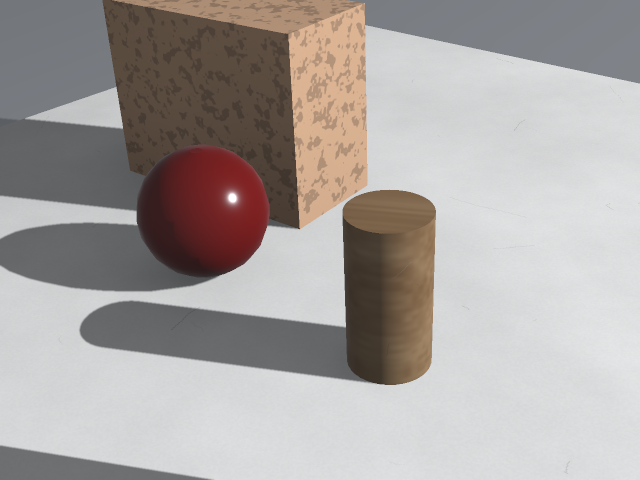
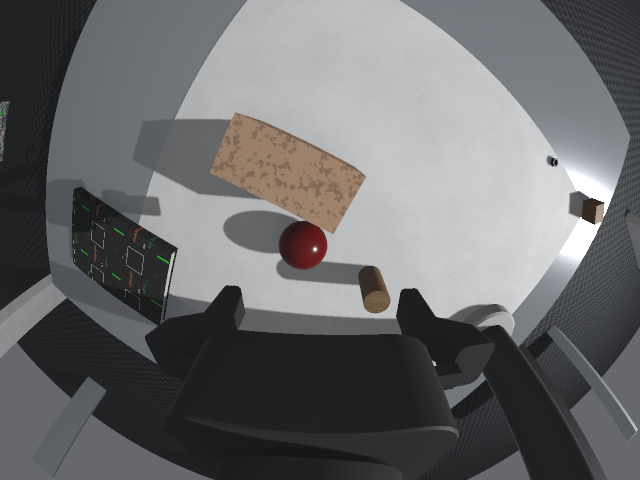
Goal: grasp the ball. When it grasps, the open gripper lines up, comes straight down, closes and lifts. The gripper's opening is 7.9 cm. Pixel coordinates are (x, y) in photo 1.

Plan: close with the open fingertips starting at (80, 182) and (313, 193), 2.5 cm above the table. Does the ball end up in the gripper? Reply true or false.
true

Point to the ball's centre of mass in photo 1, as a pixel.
(203, 211)
